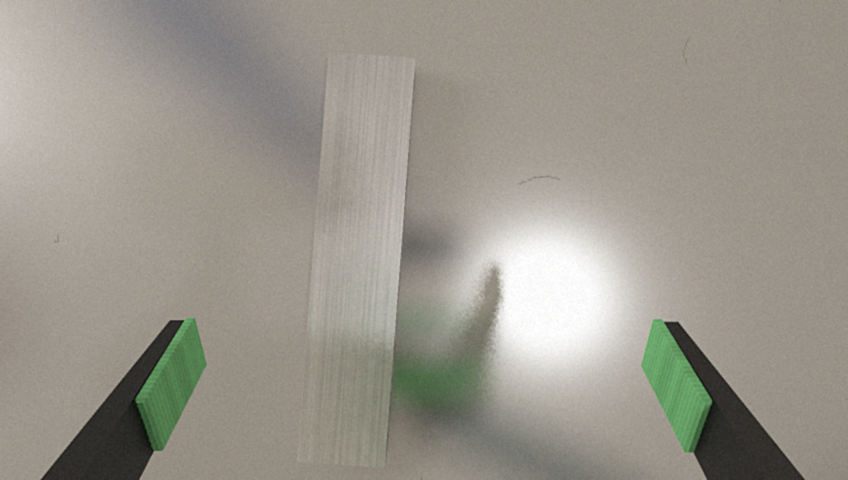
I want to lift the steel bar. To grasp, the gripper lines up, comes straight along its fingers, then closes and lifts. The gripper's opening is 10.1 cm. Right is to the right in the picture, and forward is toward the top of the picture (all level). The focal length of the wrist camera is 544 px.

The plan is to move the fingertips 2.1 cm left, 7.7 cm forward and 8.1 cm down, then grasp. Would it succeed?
No.

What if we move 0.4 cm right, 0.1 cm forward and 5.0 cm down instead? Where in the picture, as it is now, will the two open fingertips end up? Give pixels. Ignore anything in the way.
[277, 311] and [592, 312]

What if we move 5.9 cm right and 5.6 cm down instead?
[449, 311] and [755, 312]

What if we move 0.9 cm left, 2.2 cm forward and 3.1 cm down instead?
[216, 246] and [570, 247]

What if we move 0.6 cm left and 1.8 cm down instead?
[206, 328] and [593, 329]

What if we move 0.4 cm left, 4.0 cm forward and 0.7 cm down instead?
[200, 170] and [617, 171]

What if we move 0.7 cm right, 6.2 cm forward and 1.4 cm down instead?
[253, 87] and [651, 88]

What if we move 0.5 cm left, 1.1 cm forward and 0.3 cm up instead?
[174, 292] and [629, 293]

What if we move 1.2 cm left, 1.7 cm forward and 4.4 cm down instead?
[222, 260] and [549, 261]
